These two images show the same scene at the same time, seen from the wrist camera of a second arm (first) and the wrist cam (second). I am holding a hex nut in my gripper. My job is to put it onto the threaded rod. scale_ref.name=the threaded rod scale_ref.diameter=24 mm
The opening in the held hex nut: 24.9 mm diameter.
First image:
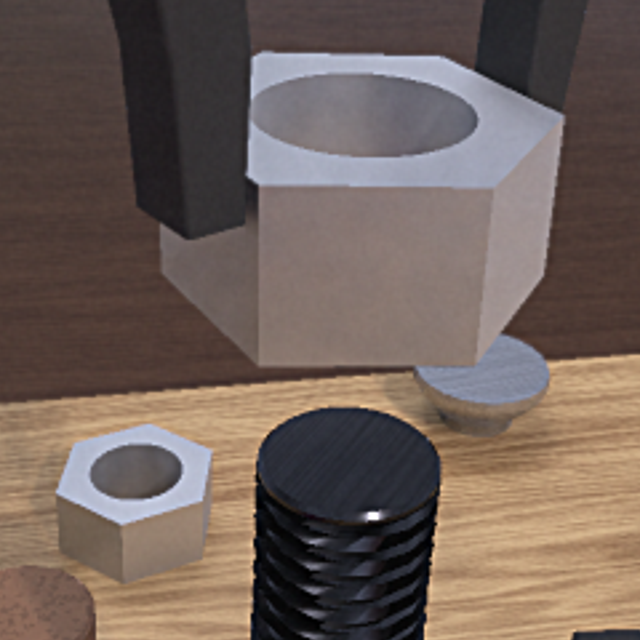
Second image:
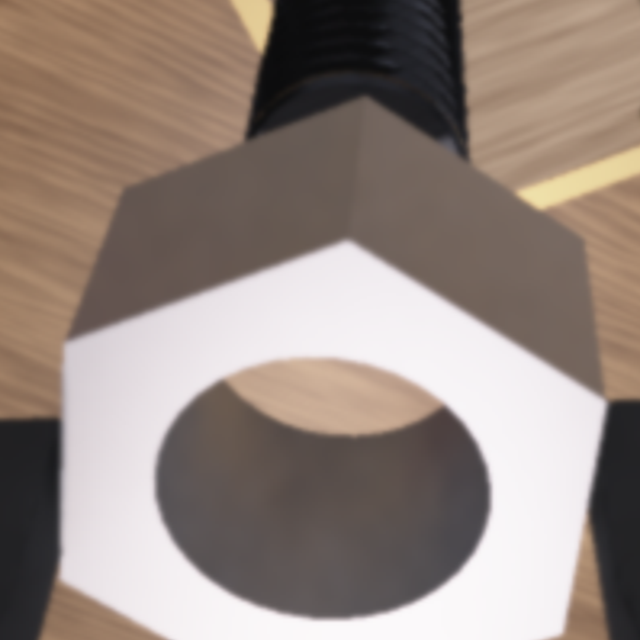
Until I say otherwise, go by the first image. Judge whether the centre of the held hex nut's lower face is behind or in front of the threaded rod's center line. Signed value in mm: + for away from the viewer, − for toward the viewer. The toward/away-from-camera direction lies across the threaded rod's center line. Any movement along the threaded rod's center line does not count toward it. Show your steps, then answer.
The first image: leading end at (355, 276), threaded rod at (350, 456)
The second image: leading end at (342, 320), threaded rod at (354, 177)
Let g be the gap along the axis, d the offset away from the first image's camera, and s the offset to the right in the first image
s ≈ -0.9 mm
In the first image it looks 20.5 mm out along the axis: 0.8 g + 0.6 d = 20.5
In the second image it looks 12.1 mm out along the axis: 0.54 g - 0.67 d + 0.51 s = 12.1
Solving: g = 24.7 mm, d = 1.2 mm
So: +1.2
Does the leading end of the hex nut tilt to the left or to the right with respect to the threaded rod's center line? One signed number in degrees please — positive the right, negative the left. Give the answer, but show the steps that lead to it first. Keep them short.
Leading end at (355, 276)
20 mm back along its center line: (363, 115)
If it were straight, that would be at (367, 114)
The difference has a component of 3.8 px to the left
At about 9.23 px/mm, that's 3.8 / 9.23 = 0.4 mm
Its tail end leans asin(0.4 / 20) = 1° that way, so its leading end points to the right
So: +1
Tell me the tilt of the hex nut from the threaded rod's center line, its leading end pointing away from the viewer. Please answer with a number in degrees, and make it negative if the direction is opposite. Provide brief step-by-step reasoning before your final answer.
If it were straight, the hex nut would be seen about 62° from end-on
It's seen about 61° from end-on
Its tail end leans 62 - 61 = 1° toward the viewer, so its leading end points away from the viewer
So: +1
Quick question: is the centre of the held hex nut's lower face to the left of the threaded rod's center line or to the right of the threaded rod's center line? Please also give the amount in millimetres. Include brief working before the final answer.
Leading end at (355, 276), threaded rod at (350, 456)
Gap along the axis ≈ 24.8 mm
Pushed straight on, it lands at (343, 450)
Its miss has a component of 7.3 px to the left
Scale that way ≈ 8.0 px/mm
Offset = 7.3 / 8.0 = 0.9 mm
So: left, 0.9 mm
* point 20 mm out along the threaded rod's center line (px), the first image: (360, 318)
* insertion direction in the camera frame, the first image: [-0.07, 0.89, 0.45]
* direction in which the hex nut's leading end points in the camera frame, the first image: [-0.05, 0.88, 0.46]
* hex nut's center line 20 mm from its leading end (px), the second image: (322, 490)
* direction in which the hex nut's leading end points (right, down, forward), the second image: [0.05, -0.38, 0.92]
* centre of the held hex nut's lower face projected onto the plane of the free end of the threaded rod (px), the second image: (354, 165)
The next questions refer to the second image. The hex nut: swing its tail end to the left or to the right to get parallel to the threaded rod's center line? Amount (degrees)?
right, 1°
